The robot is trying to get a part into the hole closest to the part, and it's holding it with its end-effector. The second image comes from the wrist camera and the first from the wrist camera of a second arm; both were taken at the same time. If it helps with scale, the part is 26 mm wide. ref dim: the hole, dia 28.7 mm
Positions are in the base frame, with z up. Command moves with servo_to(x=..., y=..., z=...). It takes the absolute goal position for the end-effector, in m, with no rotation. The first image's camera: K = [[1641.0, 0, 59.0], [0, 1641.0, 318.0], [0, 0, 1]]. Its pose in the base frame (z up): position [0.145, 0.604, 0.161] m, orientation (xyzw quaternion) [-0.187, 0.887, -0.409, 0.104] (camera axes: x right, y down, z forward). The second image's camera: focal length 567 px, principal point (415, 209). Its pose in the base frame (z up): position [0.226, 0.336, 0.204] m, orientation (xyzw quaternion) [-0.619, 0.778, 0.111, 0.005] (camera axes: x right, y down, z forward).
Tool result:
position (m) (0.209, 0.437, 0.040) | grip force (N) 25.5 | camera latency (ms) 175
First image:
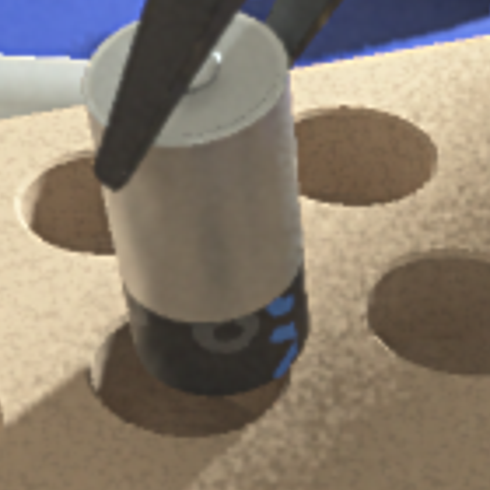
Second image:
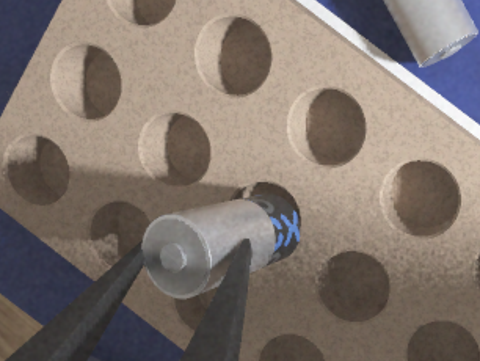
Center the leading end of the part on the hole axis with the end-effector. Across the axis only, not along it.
servo_to(x=0.212, y=0.441, z=0.040)

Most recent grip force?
25.5 N
